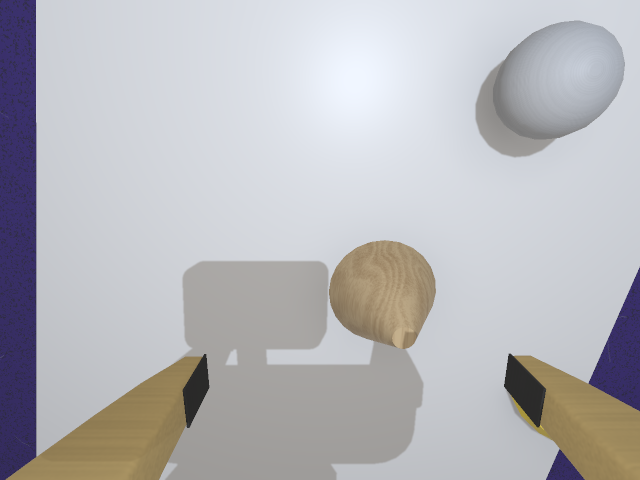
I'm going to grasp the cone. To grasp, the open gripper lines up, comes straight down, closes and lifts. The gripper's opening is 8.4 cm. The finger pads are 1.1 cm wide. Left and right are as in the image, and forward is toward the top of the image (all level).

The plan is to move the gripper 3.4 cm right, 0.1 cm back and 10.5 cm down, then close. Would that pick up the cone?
No.
